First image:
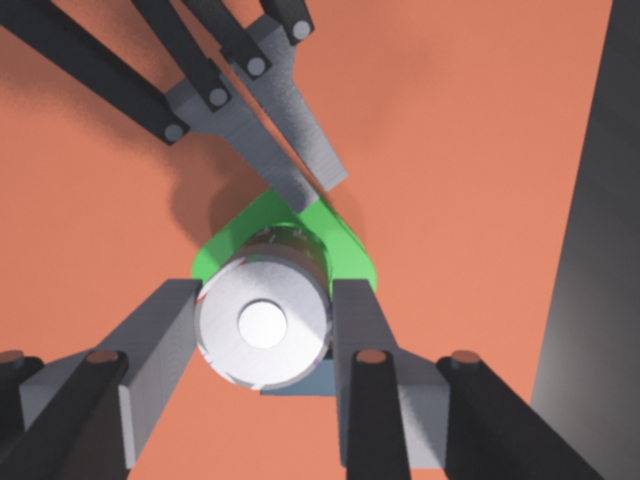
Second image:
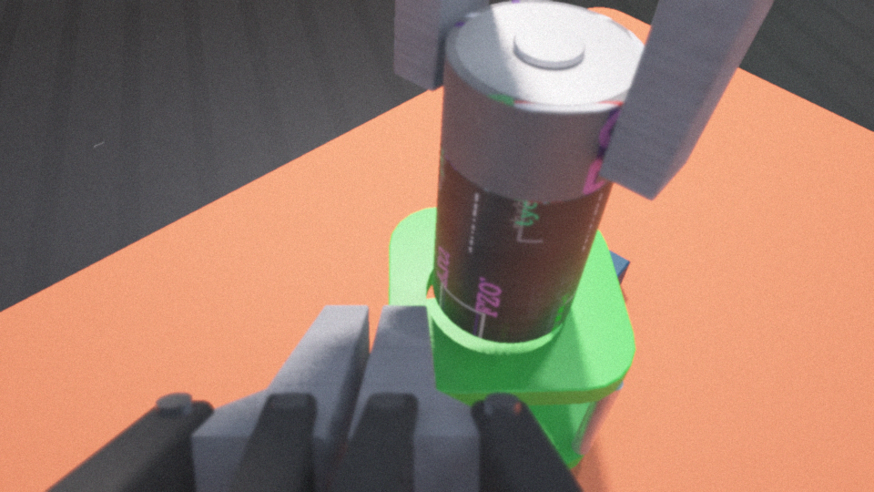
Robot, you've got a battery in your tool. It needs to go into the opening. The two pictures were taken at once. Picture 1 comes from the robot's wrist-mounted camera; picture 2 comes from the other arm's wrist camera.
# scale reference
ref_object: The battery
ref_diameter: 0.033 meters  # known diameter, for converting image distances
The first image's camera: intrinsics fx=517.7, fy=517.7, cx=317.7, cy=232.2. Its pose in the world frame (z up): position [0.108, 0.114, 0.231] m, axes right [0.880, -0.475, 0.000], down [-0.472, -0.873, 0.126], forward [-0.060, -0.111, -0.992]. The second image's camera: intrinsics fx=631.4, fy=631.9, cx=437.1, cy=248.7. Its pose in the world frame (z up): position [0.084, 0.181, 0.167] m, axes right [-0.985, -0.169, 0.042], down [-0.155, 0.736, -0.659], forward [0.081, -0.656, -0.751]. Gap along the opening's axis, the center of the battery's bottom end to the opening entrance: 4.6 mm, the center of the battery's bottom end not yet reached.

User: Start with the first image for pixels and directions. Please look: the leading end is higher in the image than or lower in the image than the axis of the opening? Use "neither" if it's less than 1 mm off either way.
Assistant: neither
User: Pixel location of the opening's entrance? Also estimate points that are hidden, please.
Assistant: (285,269)
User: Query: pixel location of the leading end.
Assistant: (281,271)
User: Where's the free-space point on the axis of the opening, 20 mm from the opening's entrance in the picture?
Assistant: (281,281)
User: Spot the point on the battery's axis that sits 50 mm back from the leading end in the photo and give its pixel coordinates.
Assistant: (267,310)
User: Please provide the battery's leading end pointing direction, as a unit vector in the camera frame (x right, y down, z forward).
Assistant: [0.00, -0.13, 0.99]
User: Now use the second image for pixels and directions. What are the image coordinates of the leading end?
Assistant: (502,284)
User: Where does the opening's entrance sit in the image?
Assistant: (496,293)
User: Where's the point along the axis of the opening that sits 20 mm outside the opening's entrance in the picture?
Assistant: (507,237)
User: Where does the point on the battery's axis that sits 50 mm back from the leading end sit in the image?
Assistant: (537,106)
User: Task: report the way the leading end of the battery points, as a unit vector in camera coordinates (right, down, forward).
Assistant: [-0.04, 0.66, 0.75]
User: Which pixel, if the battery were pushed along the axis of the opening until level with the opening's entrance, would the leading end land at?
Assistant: (500,296)
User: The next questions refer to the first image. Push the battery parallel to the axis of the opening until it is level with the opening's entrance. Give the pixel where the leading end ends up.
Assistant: (282,269)
